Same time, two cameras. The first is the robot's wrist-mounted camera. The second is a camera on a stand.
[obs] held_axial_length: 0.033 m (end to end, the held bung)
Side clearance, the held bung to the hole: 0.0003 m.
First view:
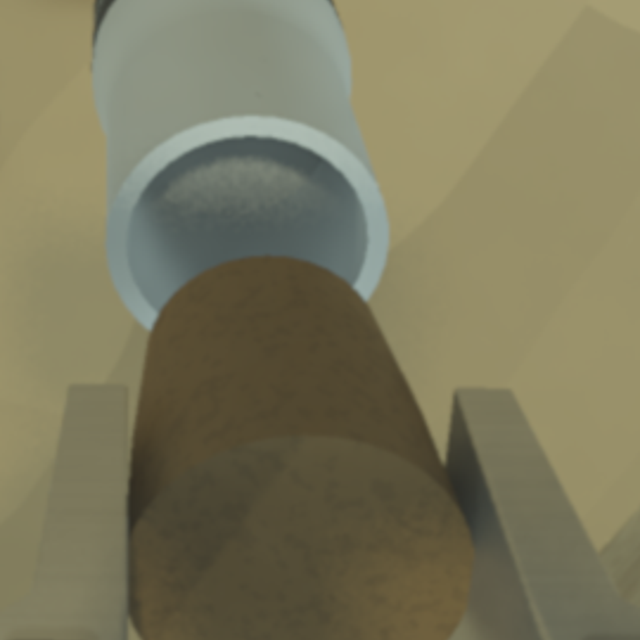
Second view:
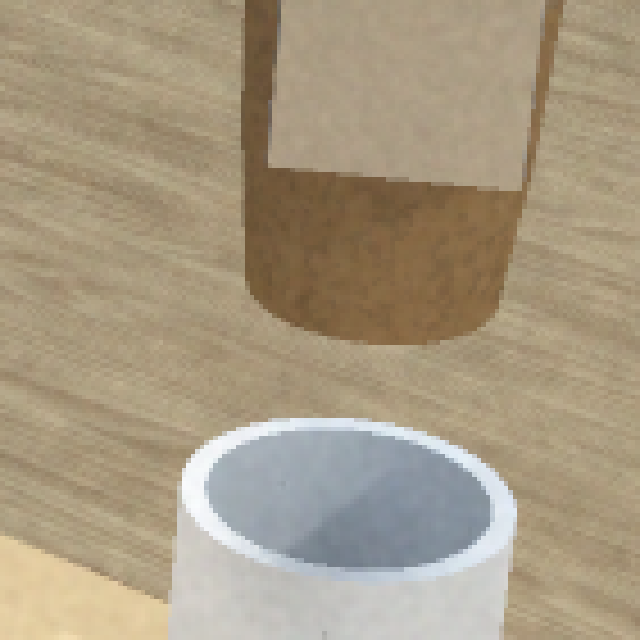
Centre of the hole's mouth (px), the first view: [246, 243]
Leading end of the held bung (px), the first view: [263, 357]
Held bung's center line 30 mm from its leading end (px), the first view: [294, 557]
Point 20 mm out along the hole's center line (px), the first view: [261, 339]
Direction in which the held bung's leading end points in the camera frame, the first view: [0.01, -0.41, 0.91]
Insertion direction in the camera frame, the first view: [0.01, -0.41, 0.91]
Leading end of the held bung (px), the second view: [372, 287]
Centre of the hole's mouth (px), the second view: [348, 496]
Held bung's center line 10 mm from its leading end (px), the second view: [382, 193]
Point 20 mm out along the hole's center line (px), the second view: [368, 316]
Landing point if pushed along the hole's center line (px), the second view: [349, 497]
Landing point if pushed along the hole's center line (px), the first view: [246, 244]
